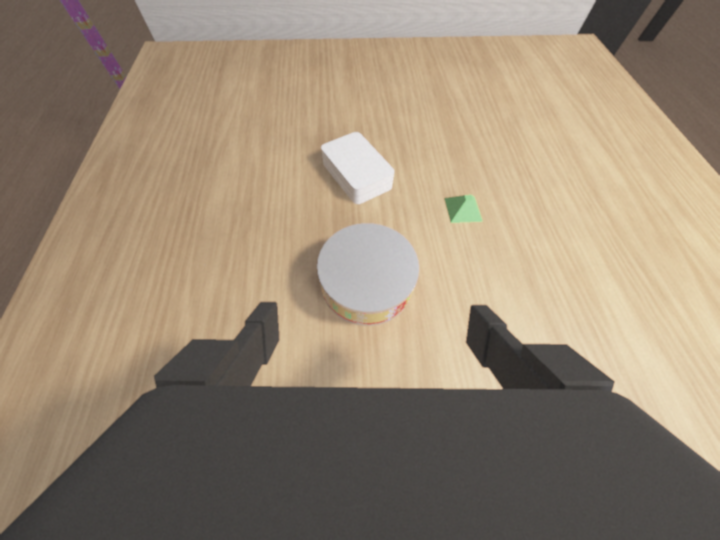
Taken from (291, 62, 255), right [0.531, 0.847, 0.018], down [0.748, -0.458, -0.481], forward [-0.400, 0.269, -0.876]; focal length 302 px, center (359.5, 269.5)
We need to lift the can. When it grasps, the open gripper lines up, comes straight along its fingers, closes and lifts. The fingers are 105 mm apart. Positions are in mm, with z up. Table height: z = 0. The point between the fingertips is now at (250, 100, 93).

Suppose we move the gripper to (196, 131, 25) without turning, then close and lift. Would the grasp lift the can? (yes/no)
yes

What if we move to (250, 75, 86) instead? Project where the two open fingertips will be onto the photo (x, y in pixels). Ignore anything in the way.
(241, 348) and (430, 350)

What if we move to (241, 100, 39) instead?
(289, 336) and (434, 338)

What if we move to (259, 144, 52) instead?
(354, 319) and (503, 321)

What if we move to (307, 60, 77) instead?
(259, 467) and (471, 469)

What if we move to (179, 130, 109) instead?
(270, 196) and (436, 200)

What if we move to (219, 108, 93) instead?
(269, 271) and (442, 274)

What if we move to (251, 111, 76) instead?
(302, 322) and (473, 324)
